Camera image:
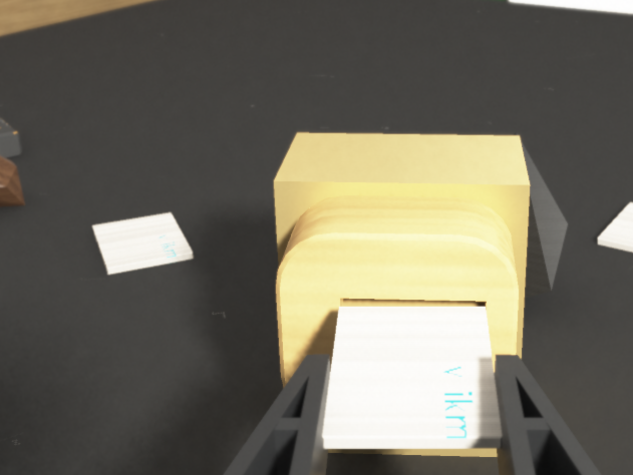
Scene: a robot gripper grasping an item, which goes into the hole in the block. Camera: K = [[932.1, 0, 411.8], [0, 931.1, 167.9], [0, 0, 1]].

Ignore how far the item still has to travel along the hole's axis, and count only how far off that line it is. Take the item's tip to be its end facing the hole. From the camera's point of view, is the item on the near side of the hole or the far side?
The near side.

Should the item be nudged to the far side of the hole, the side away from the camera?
Yes

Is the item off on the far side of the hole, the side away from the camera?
No

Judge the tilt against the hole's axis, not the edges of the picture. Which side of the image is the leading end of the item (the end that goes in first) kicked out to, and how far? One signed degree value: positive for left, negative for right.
2°

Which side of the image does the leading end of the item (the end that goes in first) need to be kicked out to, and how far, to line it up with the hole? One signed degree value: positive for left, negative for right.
-2°

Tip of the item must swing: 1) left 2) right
2

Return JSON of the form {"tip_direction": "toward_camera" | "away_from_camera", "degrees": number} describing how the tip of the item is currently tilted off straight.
{"tip_direction": "toward_camera", "degrees": 3}

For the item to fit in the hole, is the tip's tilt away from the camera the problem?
No
